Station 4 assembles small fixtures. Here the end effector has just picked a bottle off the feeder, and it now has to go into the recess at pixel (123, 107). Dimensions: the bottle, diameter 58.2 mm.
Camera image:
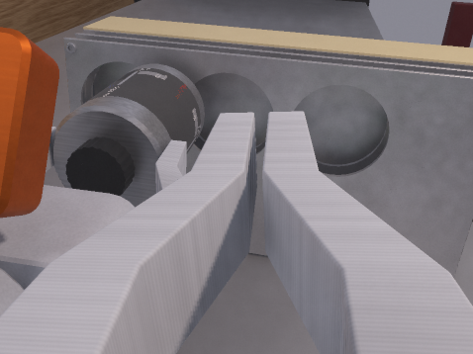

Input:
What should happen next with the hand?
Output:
Shift the bottle 29 mm left and 4 mm down in the image. Then slide it straight in.
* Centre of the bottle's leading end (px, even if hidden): (159, 109)
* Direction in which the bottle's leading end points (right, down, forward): [0.21, -0.43, 0.88]
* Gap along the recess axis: 11 mm
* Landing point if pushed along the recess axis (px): (165, 103)
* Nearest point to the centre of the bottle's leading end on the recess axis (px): (116, 112)
